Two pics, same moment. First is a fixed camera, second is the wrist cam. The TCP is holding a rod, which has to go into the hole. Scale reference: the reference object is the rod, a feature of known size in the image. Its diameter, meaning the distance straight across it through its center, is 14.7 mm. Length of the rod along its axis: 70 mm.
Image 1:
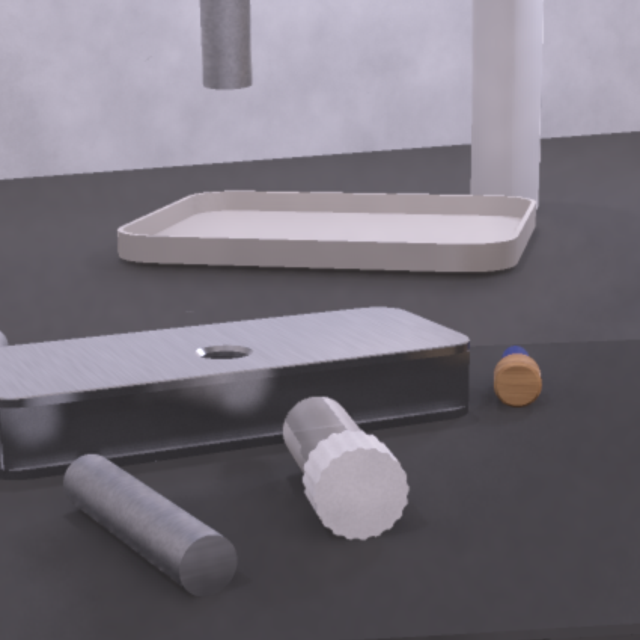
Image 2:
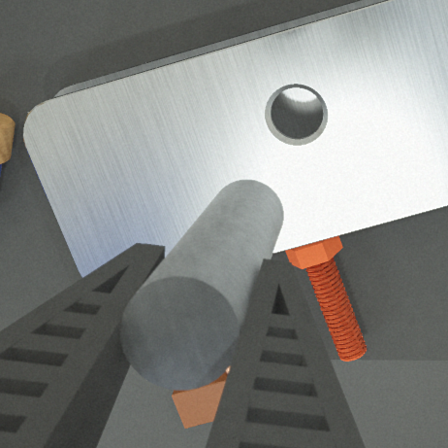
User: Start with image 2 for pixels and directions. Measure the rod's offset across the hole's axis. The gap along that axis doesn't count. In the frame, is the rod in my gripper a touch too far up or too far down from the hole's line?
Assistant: down

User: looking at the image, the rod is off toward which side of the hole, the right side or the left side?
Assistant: the left side

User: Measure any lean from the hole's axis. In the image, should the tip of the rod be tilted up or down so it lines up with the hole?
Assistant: up

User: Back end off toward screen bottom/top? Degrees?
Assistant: Toward screen top, 7.9°
